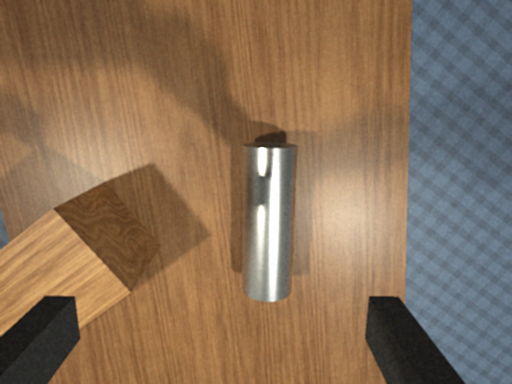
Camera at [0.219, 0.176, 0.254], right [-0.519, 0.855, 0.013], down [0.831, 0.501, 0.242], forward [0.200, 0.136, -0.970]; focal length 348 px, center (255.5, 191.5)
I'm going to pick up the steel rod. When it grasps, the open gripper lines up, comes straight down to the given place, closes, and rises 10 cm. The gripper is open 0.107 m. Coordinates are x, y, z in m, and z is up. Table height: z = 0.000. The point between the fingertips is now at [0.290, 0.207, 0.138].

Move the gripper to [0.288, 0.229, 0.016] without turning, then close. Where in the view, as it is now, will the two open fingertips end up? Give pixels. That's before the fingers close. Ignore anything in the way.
[190, 228] and [338, 228]

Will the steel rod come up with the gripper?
Yes.

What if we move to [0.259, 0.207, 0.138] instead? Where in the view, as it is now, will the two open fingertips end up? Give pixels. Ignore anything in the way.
[116, 249] and [414, 250]

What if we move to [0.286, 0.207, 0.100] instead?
[121, 262] and [344, 262]

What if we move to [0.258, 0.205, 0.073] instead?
[160, 197] and [360, 198]

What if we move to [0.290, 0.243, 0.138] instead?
[166, 356] and [439, 356]

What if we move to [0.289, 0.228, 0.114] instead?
[149, 302] and [386, 303]

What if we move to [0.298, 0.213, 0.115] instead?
[109, 304] and [349, 304]
